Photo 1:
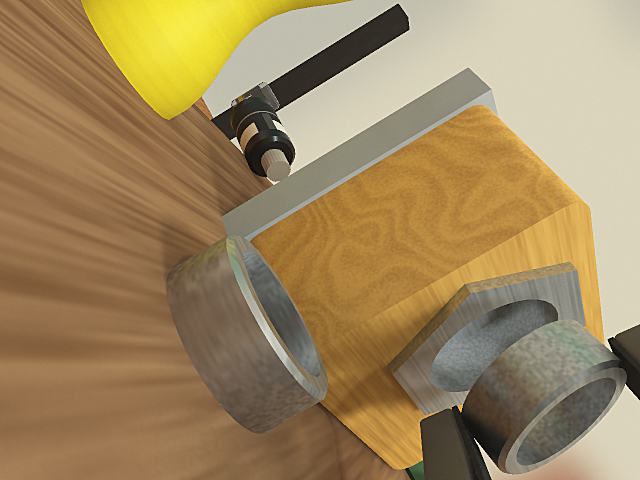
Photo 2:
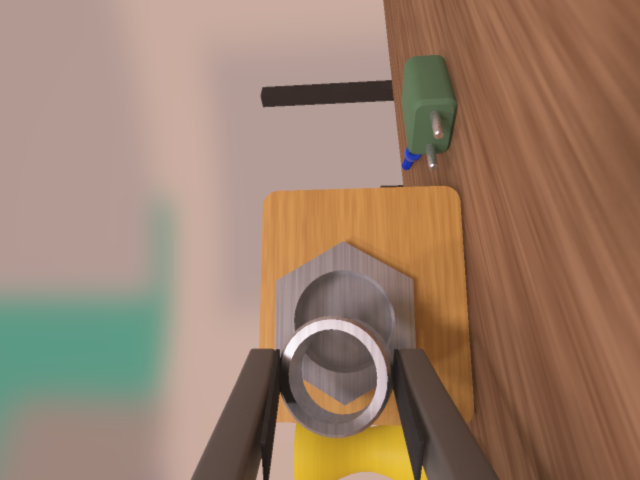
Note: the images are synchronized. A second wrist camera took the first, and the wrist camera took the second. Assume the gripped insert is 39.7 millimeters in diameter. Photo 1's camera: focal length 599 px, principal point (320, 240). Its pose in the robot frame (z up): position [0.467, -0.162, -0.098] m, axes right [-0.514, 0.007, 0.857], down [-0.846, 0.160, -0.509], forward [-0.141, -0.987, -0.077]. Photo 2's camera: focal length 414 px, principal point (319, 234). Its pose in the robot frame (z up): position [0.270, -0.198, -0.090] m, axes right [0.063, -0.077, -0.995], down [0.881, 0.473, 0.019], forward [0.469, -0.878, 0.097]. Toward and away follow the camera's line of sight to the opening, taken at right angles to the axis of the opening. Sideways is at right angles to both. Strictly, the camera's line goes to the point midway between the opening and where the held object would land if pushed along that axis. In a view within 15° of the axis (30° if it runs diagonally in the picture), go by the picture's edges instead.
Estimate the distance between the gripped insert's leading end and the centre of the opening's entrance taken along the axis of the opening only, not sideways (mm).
19.5 mm
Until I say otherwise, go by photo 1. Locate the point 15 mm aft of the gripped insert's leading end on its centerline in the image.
(566, 422)
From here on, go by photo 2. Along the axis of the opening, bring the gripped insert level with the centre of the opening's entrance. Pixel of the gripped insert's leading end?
(343, 364)
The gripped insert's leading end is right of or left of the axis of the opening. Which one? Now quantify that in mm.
Left, 0.5 mm
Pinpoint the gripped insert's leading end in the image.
(341, 370)
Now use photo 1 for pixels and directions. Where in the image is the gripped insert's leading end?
(523, 377)
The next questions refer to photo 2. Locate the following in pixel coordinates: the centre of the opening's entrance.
(343, 320)
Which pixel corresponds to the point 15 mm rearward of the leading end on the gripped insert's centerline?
(331, 375)
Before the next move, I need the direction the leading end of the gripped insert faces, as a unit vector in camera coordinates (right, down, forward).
[0.25, 0.19, 0.95]
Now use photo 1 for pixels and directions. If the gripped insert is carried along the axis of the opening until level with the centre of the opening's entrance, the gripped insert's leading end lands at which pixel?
(484, 320)
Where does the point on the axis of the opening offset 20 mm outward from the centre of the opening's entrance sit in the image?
(532, 404)
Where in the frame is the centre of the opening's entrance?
(494, 348)
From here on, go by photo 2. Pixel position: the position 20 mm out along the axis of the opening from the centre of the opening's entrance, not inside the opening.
(341, 320)
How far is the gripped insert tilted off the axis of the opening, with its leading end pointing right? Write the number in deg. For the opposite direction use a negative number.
9
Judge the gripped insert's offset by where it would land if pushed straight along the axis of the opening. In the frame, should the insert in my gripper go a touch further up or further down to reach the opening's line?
up
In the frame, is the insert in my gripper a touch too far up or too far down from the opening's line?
down
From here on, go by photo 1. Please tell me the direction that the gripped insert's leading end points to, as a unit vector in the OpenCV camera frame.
[-0.46, -0.58, 0.67]
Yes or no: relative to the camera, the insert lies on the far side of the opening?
No
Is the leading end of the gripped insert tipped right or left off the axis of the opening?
Left
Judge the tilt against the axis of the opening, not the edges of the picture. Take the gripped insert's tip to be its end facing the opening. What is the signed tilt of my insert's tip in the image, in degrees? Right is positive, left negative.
-9°
